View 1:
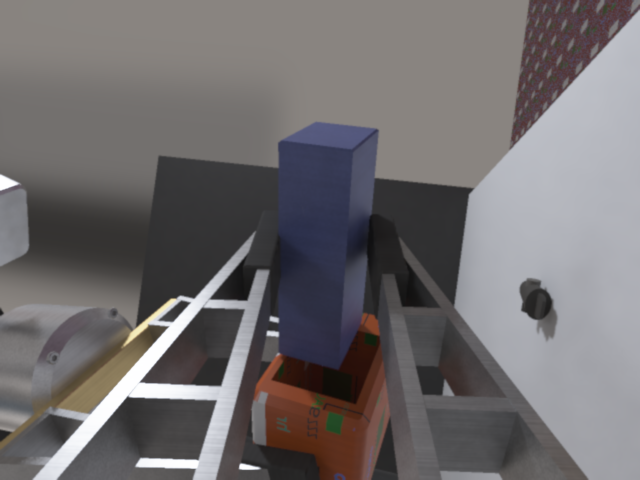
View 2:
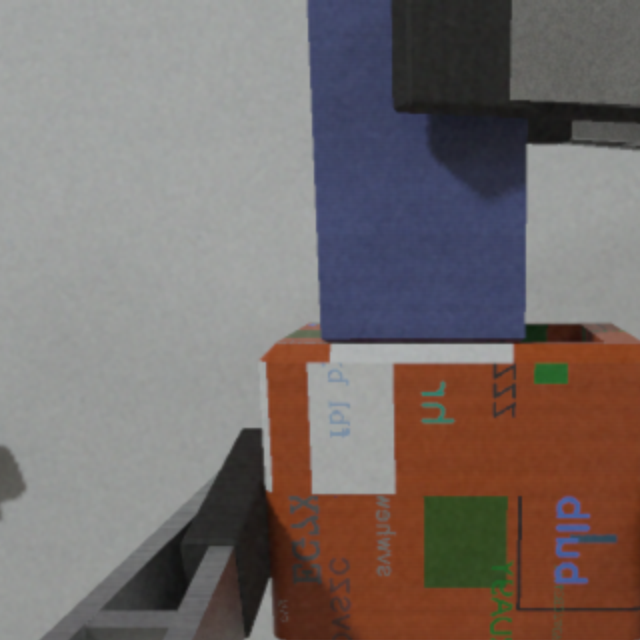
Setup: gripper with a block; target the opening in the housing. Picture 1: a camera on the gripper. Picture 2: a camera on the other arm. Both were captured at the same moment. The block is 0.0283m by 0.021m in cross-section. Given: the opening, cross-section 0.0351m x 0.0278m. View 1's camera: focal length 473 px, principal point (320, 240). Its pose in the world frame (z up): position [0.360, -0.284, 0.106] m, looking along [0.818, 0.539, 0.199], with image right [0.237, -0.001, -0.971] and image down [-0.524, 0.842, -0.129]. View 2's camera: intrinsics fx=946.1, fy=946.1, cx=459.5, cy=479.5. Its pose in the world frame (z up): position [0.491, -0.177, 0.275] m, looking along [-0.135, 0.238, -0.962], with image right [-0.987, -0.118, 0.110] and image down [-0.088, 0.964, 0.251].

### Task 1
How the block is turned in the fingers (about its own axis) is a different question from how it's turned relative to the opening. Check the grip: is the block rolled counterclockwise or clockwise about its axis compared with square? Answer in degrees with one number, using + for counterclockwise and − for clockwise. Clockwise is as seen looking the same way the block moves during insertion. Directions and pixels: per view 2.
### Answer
-18.3
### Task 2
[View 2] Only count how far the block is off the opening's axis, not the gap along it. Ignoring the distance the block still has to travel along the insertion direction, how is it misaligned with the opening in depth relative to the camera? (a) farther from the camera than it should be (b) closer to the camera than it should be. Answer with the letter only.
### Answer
b
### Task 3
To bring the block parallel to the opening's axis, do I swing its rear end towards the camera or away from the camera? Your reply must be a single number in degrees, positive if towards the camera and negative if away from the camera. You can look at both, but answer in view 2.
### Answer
+0.3
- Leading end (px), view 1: (322, 338)
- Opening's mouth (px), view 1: (330, 356)
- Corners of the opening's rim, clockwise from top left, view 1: (310, 319), (383, 336), (356, 404), (270, 380)
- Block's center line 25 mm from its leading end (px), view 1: (325, 276)
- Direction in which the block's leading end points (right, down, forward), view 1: [-0.04, 0.90, 0.44]
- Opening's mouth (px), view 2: (479, 332)
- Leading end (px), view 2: (425, 334)
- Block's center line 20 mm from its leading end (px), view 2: (423, 195)
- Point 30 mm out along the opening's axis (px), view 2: (480, 127)
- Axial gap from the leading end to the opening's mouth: 0 mm
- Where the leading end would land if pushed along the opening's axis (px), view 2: (425, 336)
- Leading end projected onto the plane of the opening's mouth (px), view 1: (322, 338)
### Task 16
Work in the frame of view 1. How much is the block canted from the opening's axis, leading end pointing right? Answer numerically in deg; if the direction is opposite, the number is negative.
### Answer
-0.3
